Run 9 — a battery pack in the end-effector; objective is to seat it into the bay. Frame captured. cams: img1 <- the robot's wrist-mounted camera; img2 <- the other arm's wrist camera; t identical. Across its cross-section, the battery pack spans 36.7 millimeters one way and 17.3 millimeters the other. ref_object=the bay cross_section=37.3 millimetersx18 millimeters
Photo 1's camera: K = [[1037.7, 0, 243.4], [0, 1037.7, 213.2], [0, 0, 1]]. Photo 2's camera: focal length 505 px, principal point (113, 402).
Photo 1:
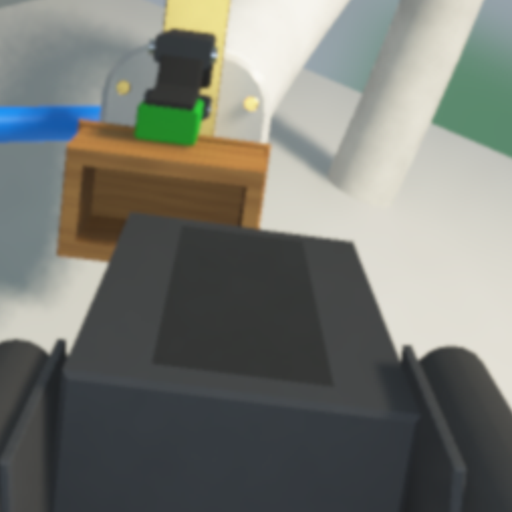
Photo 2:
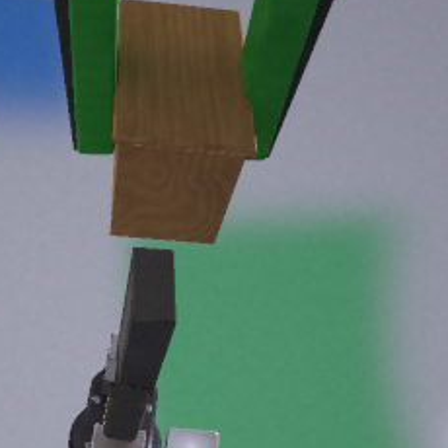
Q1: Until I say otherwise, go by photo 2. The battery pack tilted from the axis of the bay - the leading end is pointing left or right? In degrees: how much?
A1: 0°
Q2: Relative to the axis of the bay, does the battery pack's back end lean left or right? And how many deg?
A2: 0°
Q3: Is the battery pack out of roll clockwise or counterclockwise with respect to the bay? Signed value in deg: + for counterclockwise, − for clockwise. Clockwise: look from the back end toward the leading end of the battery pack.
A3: 0
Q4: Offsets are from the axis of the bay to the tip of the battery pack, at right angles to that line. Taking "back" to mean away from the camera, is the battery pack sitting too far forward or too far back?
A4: too far back
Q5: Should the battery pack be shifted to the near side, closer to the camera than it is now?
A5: Yes
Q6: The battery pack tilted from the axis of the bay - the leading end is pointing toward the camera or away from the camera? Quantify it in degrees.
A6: 0°
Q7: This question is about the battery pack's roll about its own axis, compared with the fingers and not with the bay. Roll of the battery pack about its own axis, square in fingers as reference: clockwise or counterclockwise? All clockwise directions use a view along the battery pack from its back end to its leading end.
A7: Clockwise
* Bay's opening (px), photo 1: (160, 214)
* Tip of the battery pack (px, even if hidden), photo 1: (235, 275)
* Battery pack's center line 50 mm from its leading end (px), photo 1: (233, 401)
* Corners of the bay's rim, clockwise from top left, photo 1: (82, 165), (247, 186), (236, 262), (75, 241)
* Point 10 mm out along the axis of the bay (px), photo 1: (157, 225)
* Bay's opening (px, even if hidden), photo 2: (161, 175)
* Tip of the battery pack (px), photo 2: (154, 282)
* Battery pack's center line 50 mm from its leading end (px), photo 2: (138, 347)
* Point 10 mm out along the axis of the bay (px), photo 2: (155, 204)
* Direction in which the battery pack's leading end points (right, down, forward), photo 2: [0.08, -0.42, -0.90]
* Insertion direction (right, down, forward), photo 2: [0.08, -0.42, -0.90]
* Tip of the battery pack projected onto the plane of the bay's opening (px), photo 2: (188, 136)
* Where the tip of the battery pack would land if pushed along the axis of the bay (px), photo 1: (236, 190)
